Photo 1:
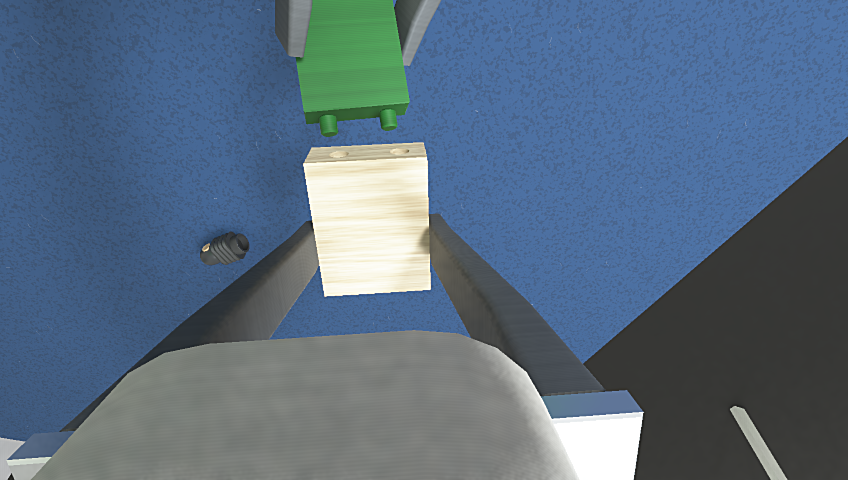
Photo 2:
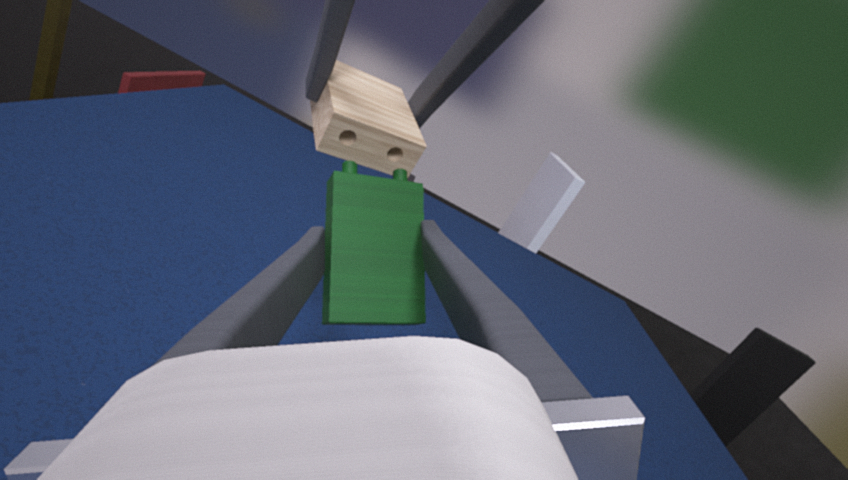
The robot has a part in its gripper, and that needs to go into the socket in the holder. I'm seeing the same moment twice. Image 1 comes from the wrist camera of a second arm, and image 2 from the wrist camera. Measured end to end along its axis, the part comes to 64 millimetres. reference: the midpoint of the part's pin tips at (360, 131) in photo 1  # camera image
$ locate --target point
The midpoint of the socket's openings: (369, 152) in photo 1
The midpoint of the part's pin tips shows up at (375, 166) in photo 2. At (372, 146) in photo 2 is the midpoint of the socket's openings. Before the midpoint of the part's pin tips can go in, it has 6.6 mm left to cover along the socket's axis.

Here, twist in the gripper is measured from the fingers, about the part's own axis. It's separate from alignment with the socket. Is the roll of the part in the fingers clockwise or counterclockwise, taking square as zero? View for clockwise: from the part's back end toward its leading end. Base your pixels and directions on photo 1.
Clockwise
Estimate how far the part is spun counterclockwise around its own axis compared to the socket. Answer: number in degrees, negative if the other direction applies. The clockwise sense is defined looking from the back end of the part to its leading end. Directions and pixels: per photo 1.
10
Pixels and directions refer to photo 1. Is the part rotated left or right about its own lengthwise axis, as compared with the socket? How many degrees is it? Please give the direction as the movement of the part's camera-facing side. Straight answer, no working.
10° right
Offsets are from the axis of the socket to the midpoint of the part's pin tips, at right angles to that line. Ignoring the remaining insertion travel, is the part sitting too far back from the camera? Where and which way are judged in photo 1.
Yes.
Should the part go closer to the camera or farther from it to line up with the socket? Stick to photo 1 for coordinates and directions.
Closer
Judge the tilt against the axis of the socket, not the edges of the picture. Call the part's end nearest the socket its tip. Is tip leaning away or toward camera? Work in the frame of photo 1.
toward
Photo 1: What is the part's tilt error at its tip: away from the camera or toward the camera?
The tip is off by 33° toward the camera.
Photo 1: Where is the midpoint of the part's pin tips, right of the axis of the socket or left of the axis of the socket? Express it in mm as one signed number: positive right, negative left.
-2.5
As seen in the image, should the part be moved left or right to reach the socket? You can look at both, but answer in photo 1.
Right
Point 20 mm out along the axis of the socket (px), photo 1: (364, 95)
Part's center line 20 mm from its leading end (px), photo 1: (351, 79)
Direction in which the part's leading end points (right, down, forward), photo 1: [0.16, 0.98, -0.08]
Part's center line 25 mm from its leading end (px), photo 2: (375, 224)
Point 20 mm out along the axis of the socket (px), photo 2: (380, 174)
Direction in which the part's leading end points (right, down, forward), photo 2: [-0.02, -0.97, 0.24]
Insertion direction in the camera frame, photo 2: [-0.23, -0.68, 0.69]
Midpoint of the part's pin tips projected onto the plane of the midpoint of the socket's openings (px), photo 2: (373, 158)
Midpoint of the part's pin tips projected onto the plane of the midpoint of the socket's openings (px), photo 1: (361, 149)
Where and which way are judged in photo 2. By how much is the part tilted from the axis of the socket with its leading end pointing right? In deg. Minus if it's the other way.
15
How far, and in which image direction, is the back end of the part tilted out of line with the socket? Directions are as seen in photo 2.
15° to the left
